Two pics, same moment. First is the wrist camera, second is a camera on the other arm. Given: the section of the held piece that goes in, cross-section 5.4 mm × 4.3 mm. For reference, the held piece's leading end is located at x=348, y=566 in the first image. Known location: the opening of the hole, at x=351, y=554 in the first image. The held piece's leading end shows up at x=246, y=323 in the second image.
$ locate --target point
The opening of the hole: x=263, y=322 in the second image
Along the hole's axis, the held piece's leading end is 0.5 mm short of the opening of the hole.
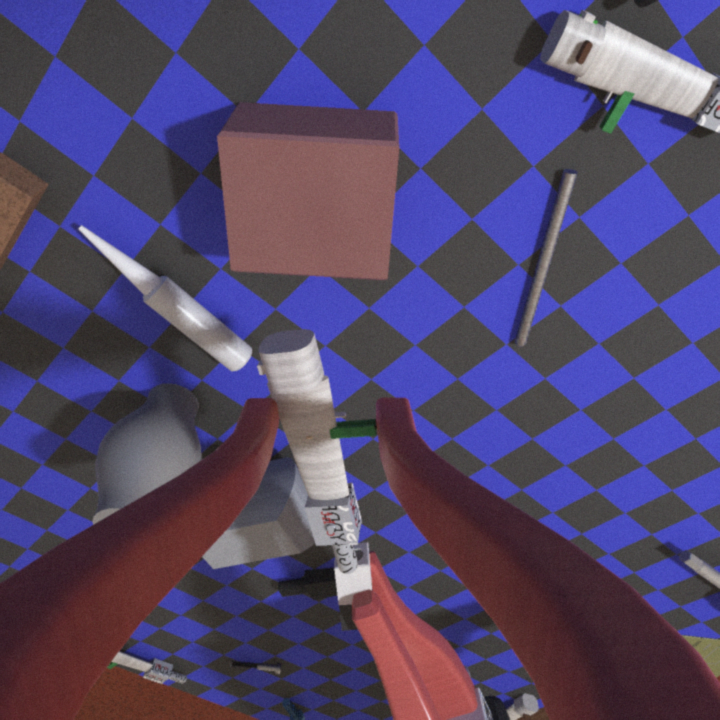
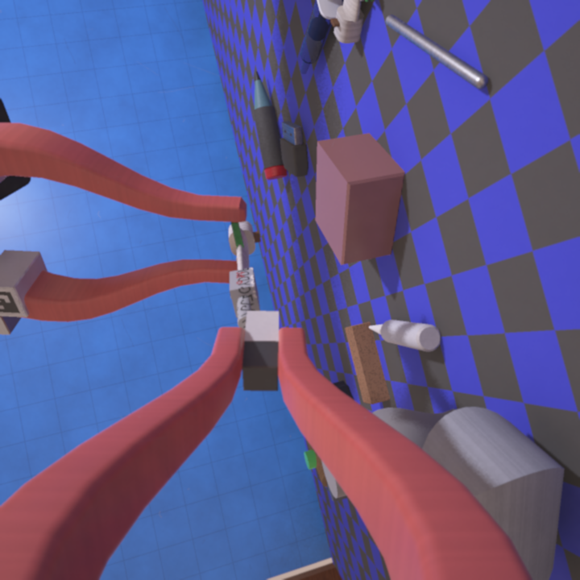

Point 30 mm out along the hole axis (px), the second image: x=265, y=268
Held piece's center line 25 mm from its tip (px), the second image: x=244, y=284
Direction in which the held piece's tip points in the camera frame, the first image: [0.18, 0.86, 0.48]
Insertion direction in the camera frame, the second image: [0.02, 0.60, -0.80]
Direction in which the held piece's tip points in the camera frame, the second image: [0.11, 0.50, -0.86]
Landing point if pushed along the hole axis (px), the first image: x=348, y=567
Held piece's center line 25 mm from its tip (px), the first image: x=329, y=497

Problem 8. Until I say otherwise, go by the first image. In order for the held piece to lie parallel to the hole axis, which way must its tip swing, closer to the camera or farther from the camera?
Closer

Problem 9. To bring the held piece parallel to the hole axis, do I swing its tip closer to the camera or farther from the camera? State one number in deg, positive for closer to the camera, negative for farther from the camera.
+5

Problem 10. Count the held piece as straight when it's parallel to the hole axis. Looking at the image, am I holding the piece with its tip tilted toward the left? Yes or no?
No

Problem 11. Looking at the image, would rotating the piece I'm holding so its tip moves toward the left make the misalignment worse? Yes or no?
No

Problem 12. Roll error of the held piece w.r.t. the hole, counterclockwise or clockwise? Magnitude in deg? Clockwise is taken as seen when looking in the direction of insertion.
10° clockwise

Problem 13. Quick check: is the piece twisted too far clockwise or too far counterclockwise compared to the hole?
clockwise

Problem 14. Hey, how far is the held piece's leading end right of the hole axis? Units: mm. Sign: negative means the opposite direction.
-1

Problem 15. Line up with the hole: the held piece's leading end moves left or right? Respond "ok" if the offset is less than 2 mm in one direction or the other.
ok
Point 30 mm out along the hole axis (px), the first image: x=342, y=464

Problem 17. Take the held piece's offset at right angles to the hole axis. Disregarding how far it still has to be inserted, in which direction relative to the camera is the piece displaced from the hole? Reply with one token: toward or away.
toward
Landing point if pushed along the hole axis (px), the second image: x=246, y=324
